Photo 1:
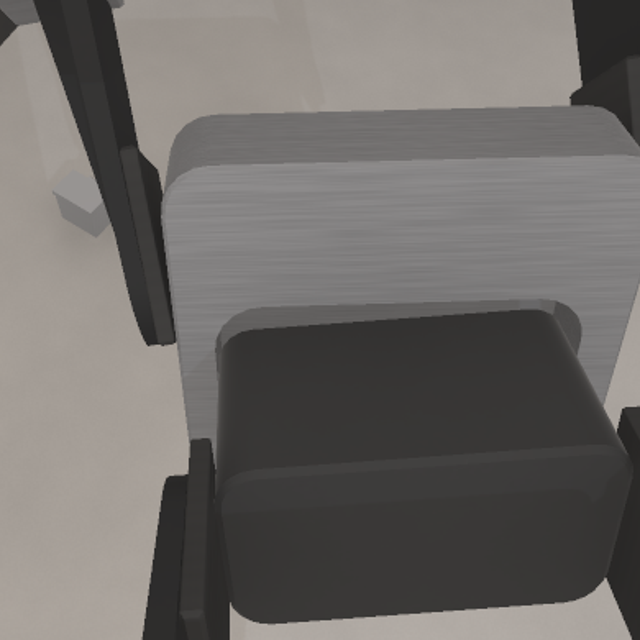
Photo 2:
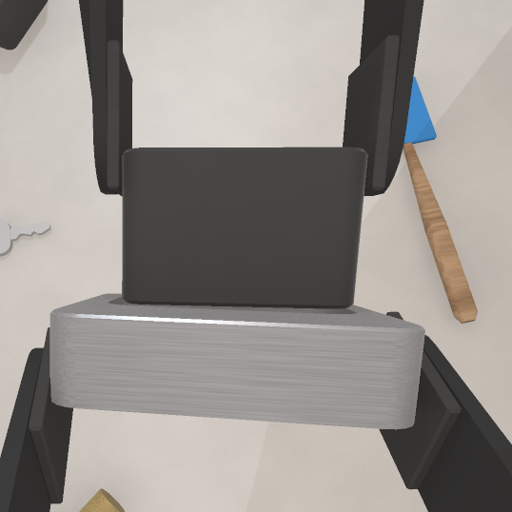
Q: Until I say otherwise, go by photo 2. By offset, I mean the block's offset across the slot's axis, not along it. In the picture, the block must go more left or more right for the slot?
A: More left
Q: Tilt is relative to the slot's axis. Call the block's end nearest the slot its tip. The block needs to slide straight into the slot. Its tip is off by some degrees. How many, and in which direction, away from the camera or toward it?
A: 2 degrees, away from the camera.
